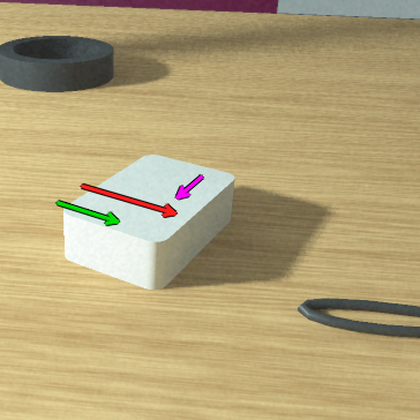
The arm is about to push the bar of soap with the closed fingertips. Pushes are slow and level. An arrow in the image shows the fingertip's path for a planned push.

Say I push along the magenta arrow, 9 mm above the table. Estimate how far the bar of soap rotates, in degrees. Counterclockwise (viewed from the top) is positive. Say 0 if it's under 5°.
0
